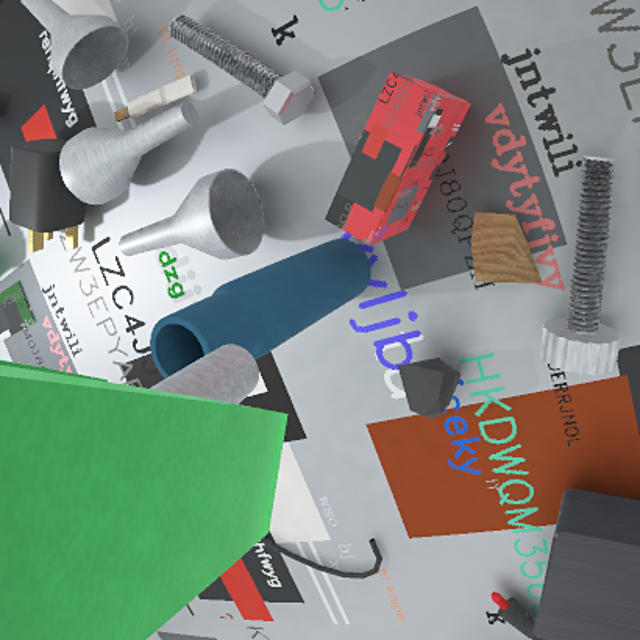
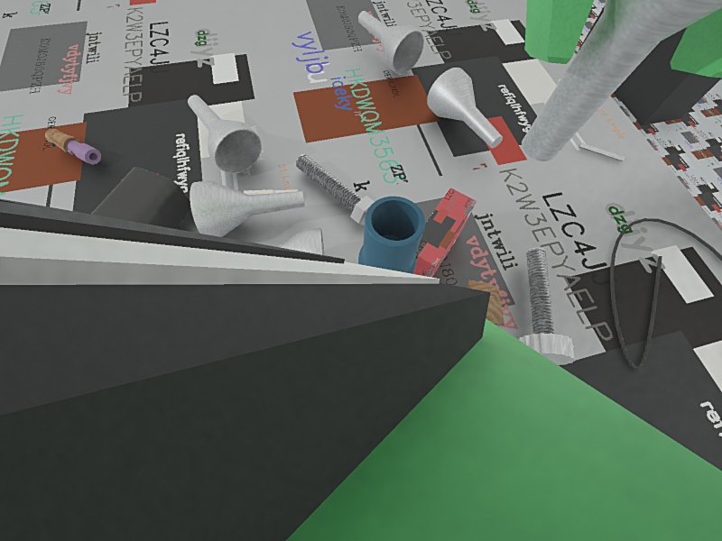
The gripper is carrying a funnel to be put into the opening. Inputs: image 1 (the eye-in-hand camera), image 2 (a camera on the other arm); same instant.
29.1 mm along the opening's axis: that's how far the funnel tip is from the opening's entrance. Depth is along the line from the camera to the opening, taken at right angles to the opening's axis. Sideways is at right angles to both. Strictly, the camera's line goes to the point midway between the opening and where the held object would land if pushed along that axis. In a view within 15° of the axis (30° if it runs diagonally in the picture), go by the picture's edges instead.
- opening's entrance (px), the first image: (179, 354)
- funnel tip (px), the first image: (234, 370)
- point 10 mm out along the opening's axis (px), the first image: (156, 367)
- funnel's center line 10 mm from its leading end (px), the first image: (208, 389)
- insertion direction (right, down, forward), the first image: [0.44, -0.42, 0.79]
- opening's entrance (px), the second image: (395, 219)
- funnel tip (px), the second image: (538, 148)
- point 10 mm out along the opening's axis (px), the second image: (398, 203)
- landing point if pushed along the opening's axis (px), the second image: (501, 205)
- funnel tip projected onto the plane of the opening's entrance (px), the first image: (304, 325)

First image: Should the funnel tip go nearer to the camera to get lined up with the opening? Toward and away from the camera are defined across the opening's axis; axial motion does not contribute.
no

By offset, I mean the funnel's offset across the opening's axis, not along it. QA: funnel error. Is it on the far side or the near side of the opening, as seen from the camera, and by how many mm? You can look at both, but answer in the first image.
Near side, 41 mm

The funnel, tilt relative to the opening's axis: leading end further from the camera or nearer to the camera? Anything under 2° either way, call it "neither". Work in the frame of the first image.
further

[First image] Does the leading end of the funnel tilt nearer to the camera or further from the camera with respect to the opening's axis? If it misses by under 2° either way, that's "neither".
further

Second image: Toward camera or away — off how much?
24 mm away from the camera.

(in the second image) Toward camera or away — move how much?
24 mm toward the camera.
